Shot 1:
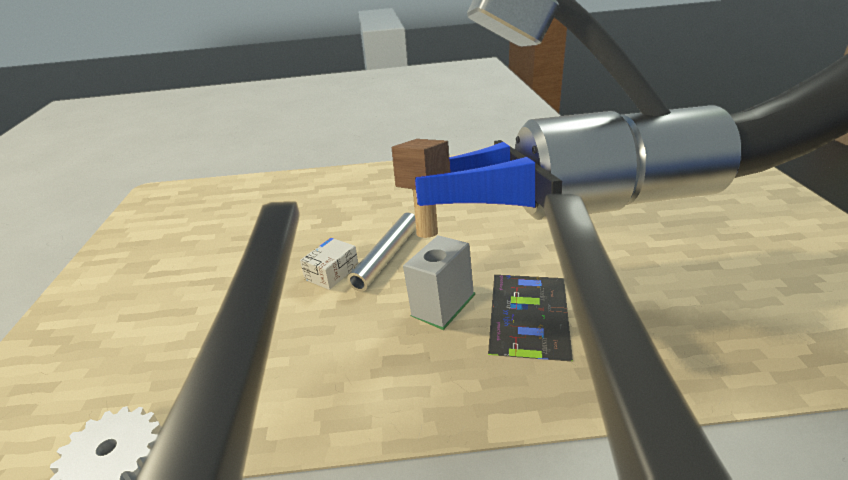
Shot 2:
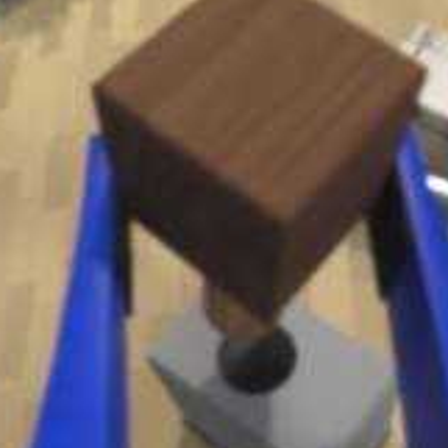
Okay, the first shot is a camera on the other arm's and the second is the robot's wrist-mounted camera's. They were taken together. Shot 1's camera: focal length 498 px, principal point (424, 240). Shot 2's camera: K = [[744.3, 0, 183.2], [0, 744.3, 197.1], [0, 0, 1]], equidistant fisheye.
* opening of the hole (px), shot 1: (435, 255)
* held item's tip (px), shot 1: (427, 233)
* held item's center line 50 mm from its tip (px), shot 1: (421, 160)
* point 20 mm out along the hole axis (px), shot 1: (431, 230)
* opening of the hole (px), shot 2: (256, 356)
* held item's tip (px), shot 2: (243, 302)
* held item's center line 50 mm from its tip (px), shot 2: (259, 134)
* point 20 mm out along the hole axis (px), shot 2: (244, 314)
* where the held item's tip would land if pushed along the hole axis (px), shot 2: (254, 341)
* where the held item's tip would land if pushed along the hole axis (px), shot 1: (430, 256)

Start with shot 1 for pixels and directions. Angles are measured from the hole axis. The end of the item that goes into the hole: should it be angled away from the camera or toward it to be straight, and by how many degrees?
Away from the camera, 9°

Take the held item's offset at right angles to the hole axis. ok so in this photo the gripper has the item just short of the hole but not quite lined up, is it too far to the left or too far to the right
too far to the left

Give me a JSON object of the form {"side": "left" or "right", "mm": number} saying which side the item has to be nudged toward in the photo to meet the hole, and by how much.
{"side": "right", "mm": 3}

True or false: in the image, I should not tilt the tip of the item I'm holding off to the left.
True

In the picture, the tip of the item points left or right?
left
